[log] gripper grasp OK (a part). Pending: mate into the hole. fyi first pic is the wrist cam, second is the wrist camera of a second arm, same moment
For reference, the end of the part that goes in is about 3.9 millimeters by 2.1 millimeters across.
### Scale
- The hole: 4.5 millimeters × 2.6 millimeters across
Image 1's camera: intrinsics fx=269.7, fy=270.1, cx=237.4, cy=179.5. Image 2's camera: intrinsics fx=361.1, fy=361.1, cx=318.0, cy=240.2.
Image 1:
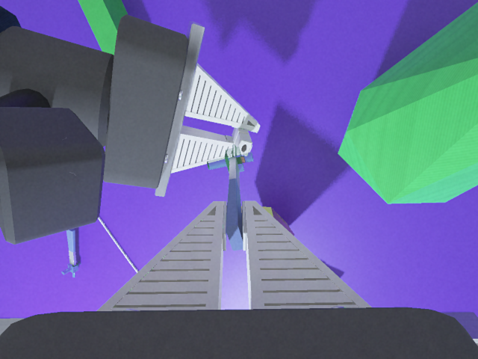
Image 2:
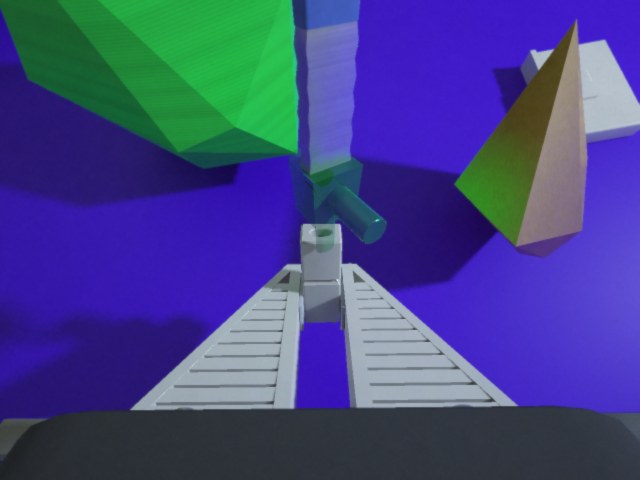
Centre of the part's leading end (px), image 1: (234, 147)
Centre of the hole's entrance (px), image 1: (244, 148)
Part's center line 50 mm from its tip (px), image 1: (234, 204)
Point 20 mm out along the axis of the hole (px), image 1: (250, 167)
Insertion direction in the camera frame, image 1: [-0.11, -0.54, 0.84]
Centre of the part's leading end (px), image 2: (325, 247)
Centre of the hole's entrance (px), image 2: (320, 232)
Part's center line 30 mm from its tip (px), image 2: (326, 90)
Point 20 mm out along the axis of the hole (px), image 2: (319, 138)
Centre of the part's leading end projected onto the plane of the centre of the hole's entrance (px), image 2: (325, 249)
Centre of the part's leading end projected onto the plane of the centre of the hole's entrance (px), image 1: (234, 147)
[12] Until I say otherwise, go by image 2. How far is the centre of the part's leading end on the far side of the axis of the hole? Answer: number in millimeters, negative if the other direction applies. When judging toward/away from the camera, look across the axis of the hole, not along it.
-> -5.3
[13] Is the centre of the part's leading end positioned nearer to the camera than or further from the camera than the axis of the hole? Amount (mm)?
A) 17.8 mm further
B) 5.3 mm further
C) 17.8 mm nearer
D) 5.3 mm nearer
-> D
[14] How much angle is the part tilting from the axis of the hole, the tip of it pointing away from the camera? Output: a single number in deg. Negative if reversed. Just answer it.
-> 5.7
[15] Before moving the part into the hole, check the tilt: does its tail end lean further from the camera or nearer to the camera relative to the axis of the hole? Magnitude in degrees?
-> Nearer, 5.7°
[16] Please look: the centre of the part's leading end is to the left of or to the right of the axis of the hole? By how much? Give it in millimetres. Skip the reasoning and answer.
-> Right, 0.8 mm
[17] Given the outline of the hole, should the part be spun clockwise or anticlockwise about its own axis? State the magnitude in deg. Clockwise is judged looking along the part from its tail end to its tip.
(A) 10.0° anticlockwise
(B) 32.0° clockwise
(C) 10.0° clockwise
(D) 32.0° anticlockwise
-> B
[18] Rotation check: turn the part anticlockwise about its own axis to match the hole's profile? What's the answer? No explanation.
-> No
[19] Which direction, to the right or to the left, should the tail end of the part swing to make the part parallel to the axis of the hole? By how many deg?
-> Left, 0.4°
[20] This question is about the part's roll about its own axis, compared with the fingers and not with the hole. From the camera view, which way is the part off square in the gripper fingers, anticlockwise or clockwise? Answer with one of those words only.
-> anticlockwise
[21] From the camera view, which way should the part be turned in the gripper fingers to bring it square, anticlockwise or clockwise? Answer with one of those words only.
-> clockwise
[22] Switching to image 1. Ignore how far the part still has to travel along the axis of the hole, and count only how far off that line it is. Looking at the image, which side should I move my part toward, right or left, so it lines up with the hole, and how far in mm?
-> Right, 4.9 mm
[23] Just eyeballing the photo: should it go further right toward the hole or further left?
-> It should go further right.
